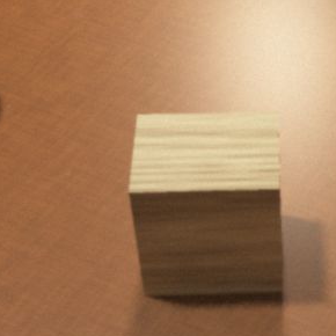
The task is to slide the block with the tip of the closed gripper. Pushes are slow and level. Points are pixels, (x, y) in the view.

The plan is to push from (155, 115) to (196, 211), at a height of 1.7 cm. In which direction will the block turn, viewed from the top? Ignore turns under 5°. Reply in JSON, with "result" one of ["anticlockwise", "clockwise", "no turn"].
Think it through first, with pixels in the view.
In the view, it goes mostly down.
The center of mass is at (211, 204). Projected to the push's height, it's at (211, 215).
The push's line passes left of the center of mass.
Pushing down, left of the center of mass, turns it counterclockwise.
Answer: {"result": "anticlockwise"}
